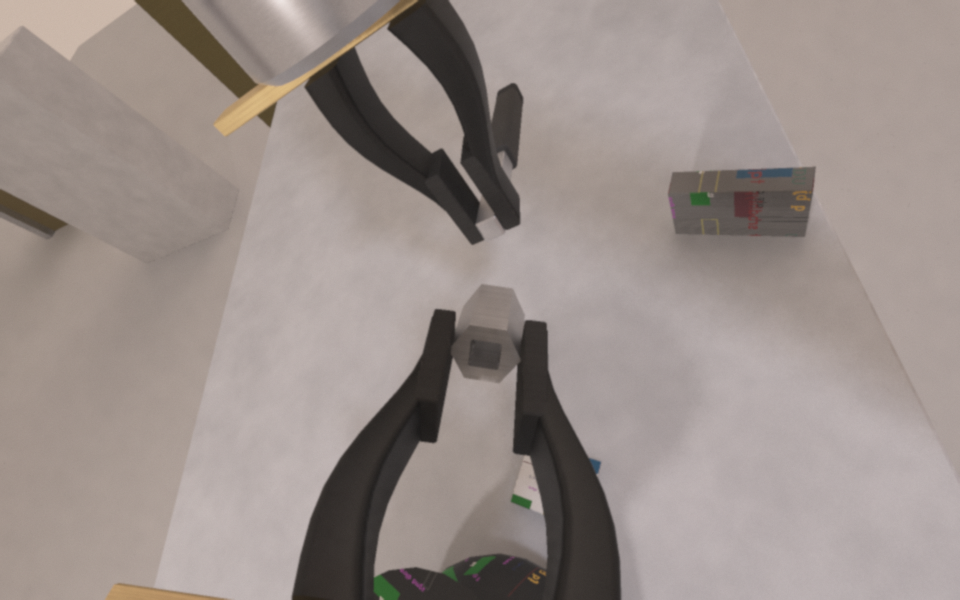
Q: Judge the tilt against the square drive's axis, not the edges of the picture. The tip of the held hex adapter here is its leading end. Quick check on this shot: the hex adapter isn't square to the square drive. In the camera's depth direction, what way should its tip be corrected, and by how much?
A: Toward the camera, 14°

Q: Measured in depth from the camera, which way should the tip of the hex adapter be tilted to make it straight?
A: Toward the camera

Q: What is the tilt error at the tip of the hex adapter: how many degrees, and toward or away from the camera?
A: 14° away from the camera

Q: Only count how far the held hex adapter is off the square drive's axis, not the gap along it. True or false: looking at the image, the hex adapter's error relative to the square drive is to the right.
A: True

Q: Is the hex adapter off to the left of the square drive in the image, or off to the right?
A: It's off to the right.

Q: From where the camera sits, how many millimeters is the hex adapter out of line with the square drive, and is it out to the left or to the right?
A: 5.6 mm, to the right

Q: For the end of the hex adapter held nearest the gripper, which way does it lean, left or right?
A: left

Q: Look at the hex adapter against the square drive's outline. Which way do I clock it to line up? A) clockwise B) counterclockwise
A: B

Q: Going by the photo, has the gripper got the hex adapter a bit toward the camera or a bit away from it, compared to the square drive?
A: A bit away from the camera, 11.0 mm.

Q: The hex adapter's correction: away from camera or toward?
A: Toward the camera.

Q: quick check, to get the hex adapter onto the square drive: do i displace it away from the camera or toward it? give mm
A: toward the camera, 11.0 mm
